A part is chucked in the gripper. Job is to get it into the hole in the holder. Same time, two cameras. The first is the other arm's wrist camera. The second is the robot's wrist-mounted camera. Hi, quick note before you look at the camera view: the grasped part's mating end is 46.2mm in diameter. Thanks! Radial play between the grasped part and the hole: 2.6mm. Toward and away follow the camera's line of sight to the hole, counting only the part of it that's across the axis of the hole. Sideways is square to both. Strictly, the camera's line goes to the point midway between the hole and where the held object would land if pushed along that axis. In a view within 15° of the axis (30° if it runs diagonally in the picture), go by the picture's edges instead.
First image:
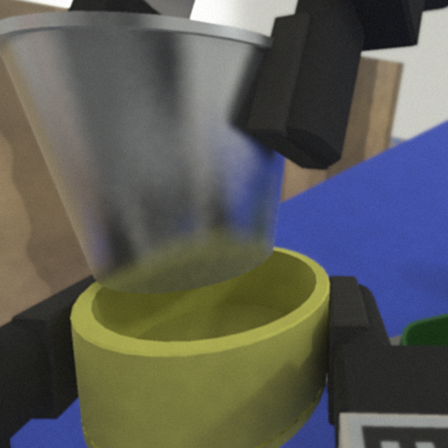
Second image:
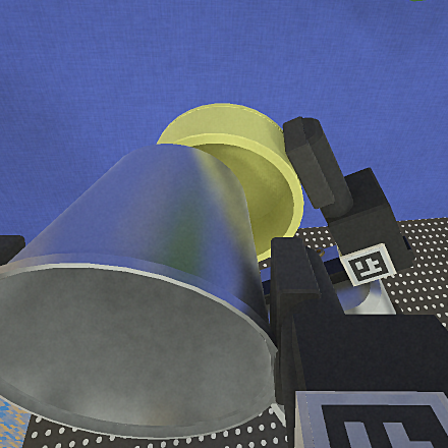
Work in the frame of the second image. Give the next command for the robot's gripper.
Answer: Tilt the part's tail end 3 degrees to the near side, pivoting on its leading end. Shift the part 14 mm right. Then slide it straight in.
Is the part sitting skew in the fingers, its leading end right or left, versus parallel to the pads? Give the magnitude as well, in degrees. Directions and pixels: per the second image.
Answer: Right, 2 degrees
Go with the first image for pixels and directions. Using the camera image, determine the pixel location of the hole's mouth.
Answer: [215, 279]
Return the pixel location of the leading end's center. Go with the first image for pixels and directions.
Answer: [192, 252]
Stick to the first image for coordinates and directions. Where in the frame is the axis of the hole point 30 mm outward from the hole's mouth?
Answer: [212, 161]
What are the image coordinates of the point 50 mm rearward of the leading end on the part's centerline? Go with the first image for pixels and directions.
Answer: [173, 67]
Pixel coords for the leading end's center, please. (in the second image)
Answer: [176, 202]
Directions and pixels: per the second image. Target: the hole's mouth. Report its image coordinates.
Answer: [219, 208]
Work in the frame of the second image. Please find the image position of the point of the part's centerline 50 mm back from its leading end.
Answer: [124, 362]
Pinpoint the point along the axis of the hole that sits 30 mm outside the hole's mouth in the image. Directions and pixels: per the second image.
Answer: [208, 279]
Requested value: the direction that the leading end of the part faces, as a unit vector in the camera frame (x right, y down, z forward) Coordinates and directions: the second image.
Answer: [0.03, -0.52, 0.85]
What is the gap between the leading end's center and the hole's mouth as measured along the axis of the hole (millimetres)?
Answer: 3 mm
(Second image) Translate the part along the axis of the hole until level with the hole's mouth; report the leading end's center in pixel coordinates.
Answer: [178, 197]
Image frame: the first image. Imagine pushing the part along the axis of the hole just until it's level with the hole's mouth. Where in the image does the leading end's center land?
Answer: [192, 263]
